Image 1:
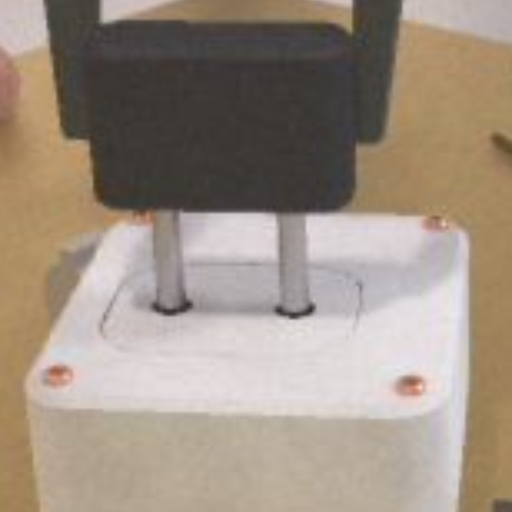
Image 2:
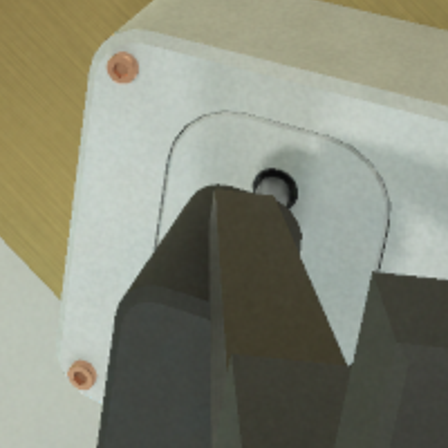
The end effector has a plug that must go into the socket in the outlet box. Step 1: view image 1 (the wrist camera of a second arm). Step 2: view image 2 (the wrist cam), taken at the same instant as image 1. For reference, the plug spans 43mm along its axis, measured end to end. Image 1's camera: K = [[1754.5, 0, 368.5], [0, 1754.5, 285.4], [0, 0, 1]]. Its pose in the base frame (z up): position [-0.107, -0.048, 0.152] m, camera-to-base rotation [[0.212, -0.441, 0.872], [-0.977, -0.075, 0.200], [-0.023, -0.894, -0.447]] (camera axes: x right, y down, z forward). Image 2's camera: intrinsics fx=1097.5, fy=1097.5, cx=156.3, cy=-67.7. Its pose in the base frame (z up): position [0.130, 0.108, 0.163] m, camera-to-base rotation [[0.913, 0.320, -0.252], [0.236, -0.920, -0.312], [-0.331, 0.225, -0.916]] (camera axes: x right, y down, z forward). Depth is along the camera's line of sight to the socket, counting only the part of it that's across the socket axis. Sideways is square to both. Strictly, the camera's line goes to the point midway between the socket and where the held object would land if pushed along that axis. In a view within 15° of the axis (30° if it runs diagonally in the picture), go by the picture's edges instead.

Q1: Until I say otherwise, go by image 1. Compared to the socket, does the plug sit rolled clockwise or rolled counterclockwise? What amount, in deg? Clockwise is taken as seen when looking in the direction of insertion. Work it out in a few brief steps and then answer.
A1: Across its leading end, its midline runs from (158, 304) to (309, 308)
Matched to the socket, that would run from (158, 304) to (309, 308)
So it's rolled about 0°
Final answer: 0°
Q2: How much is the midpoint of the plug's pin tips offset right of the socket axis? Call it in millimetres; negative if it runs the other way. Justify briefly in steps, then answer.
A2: Leading end at (233, 306), socket at (233, 307)
Gap along the axis ≈ 0.2 mm
Pushed straight in, it lands at (233, 307)
Its miss has a component of 0.0 px right
Scale that way ≈ 6.59 px/mm
Offset = 0.0 / 6.59 = 0.0 mm
Final answer: 0.0
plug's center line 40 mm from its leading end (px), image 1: (217, 55)
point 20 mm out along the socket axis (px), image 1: (225, 186)
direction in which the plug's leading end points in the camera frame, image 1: [0.02, 0.89, 0.45]
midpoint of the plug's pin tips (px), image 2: (263, 252)
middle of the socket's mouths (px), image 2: (264, 251)
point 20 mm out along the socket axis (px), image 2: (223, 334)
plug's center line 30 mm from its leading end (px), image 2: (198, 385)
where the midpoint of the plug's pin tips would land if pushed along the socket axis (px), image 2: (264, 251)
